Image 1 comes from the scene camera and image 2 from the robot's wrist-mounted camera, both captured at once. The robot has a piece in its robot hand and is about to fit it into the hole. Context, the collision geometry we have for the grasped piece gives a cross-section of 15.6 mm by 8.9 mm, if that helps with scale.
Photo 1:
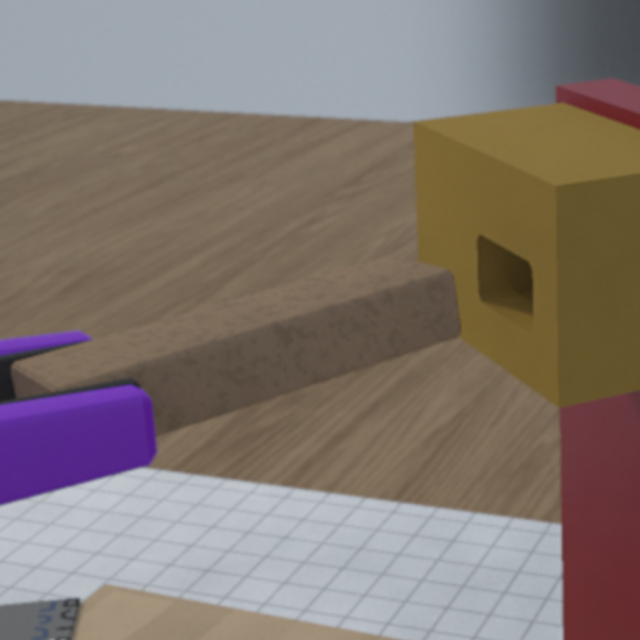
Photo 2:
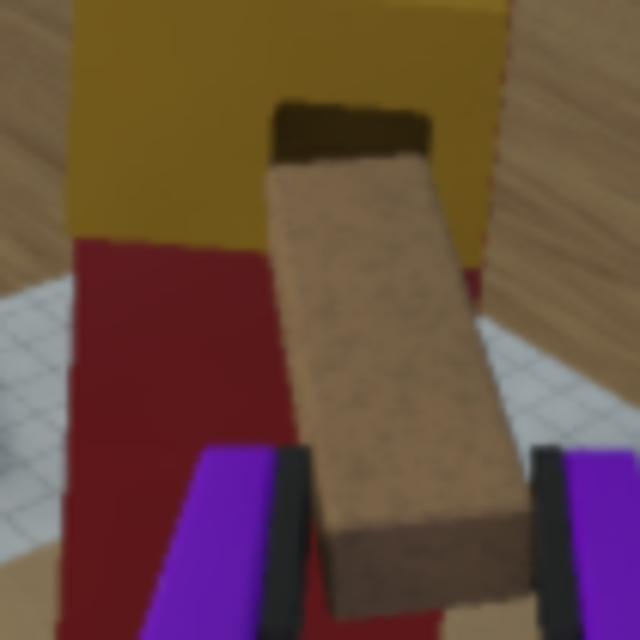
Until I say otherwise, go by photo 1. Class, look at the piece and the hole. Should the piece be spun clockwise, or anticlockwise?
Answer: clockwise
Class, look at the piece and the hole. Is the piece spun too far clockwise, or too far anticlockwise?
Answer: anticlockwise
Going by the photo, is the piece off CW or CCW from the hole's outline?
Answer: It's off 5° CCW.
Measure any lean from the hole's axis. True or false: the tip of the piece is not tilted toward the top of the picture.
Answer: False
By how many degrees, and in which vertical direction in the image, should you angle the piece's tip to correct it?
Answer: 6° down
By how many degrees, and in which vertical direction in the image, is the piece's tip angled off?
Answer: 6° up
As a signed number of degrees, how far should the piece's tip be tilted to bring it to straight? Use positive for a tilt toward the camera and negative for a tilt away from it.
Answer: +8°
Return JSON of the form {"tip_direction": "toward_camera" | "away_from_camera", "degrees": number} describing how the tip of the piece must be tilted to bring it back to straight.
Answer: {"tip_direction": "toward_camera", "degrees": 8}
